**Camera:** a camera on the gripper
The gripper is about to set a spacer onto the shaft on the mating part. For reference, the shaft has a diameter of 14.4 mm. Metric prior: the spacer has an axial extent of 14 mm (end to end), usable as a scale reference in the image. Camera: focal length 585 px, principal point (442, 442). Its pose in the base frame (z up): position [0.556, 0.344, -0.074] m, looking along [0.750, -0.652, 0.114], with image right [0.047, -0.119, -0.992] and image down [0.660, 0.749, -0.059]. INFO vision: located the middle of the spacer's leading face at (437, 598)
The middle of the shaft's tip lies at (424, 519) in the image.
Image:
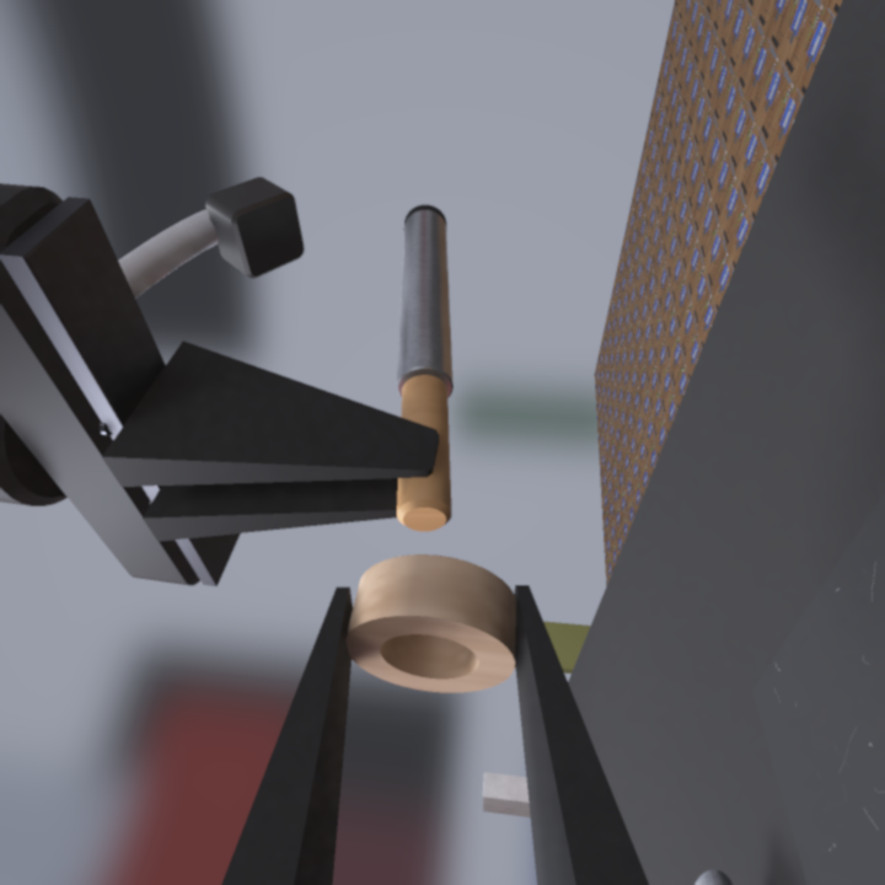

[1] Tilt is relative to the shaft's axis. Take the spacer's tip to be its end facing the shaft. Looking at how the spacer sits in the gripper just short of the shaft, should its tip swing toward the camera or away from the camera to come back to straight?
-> Its tip should swing 3° toward the camera.
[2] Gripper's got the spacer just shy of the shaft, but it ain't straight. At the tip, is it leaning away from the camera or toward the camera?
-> Away
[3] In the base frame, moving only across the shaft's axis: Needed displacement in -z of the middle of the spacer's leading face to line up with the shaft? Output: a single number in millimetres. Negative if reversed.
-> -3.1
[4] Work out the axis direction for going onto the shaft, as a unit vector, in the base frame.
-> [0.00, -0.99, 0.14]
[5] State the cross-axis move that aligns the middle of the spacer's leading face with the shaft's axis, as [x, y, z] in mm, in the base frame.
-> [1.6, 0.4, 3.1]
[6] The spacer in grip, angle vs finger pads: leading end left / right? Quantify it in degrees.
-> 8 deg right
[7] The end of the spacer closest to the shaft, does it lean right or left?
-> It leans right.
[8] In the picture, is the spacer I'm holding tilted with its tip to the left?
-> No
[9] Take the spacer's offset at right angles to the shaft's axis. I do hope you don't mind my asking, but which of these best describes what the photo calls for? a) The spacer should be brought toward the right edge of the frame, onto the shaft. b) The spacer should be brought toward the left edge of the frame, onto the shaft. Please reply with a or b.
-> b
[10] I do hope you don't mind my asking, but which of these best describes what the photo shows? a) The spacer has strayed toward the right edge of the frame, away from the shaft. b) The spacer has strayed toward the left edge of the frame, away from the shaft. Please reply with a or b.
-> a
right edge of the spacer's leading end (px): (516, 607)
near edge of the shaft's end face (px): (424, 507)
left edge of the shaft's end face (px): (402, 520)
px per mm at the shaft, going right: 3.9
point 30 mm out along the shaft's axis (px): (424, 631)
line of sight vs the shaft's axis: 56 deg
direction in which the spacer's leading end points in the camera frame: [0.12, -0.71, 0.69]
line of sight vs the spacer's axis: 61 deg
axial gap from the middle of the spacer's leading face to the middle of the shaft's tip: 23.0 mm
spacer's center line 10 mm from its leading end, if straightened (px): (437, 640)
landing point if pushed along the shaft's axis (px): (436, 515)
